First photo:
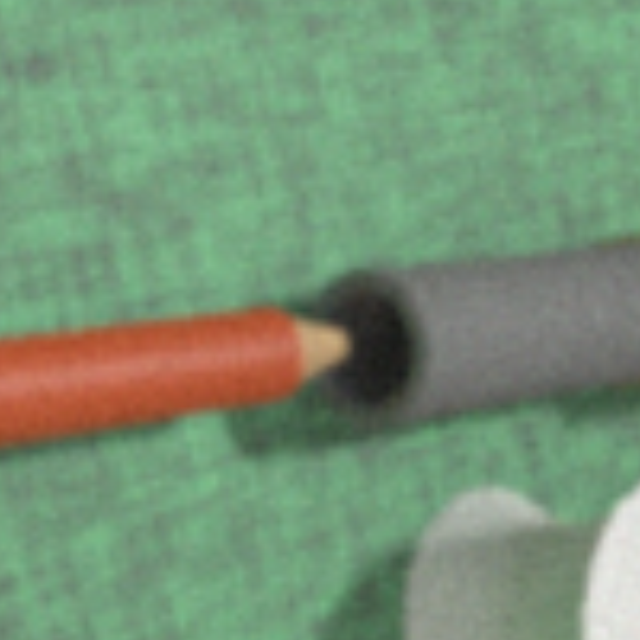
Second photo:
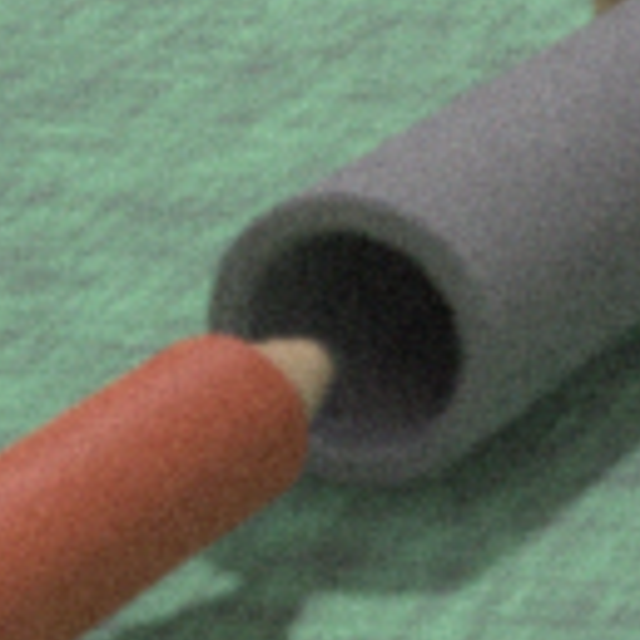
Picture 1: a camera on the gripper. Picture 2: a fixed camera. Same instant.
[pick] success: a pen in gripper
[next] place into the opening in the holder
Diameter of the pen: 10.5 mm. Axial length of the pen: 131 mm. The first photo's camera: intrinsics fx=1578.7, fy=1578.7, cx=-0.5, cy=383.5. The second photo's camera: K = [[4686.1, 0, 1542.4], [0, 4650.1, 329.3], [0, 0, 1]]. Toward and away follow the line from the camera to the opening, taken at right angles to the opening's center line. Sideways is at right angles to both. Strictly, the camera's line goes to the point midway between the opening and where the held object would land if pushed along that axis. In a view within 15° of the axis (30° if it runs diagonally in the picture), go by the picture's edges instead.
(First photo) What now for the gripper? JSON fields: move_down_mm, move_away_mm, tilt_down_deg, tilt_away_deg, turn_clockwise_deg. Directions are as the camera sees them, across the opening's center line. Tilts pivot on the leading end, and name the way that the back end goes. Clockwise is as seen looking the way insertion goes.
{"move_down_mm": 1.0, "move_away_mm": -0.3, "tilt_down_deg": 0, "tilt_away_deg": 0, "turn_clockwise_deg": 0}
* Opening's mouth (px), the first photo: (362, 349)
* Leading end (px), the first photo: (358, 341)
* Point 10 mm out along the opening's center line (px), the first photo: (303, 357)
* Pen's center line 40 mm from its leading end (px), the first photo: (95, 378)
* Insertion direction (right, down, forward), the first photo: [0.80, -0.11, 0.59]
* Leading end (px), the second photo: (333, 348)
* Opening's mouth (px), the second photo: (349, 344)
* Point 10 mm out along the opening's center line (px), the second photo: (275, 393)
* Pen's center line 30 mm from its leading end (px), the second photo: (95, 508)
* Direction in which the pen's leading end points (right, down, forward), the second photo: [0.19, -0.29, 0.94]
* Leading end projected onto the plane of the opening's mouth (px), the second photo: (334, 347)
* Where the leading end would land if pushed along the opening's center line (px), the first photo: (359, 341)
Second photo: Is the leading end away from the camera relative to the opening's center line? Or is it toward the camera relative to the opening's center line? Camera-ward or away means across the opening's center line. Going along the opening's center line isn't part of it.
Away
